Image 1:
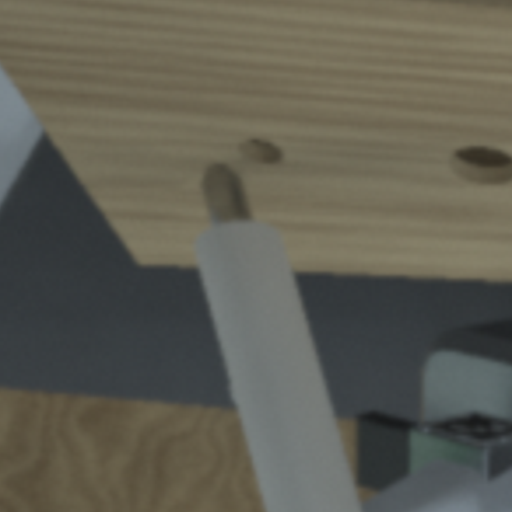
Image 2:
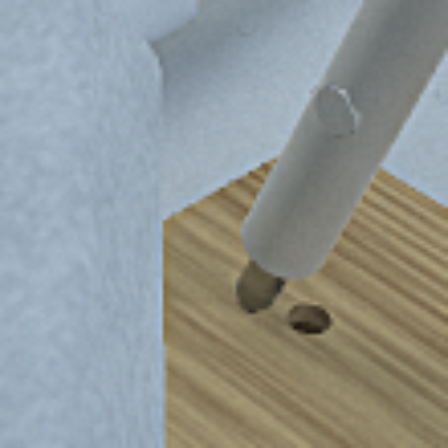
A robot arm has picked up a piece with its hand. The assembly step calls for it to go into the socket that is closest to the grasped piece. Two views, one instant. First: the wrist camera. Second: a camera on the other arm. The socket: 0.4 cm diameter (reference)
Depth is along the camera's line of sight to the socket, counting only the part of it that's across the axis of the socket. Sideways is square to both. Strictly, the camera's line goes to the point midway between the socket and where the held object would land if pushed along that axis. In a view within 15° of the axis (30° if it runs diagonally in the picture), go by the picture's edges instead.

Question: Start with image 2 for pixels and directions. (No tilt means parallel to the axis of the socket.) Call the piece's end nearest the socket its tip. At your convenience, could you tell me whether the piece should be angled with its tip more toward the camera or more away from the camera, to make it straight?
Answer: Toward

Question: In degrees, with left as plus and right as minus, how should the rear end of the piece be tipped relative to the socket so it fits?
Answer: +14°

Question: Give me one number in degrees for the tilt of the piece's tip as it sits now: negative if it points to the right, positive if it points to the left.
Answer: +14°

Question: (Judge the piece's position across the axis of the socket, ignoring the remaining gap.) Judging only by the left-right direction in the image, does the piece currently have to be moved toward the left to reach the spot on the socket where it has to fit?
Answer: No

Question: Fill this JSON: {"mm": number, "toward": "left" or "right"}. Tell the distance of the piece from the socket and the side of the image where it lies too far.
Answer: {"mm": 5.3, "toward": "left"}
